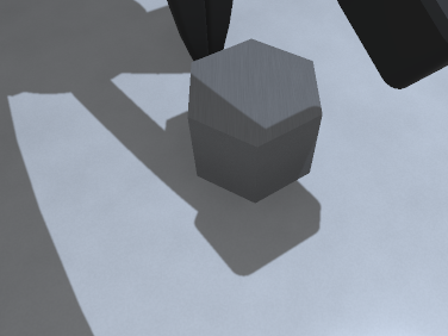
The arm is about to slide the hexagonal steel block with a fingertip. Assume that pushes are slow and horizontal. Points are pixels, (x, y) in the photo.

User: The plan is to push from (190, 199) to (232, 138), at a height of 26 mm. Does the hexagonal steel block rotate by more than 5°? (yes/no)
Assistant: no
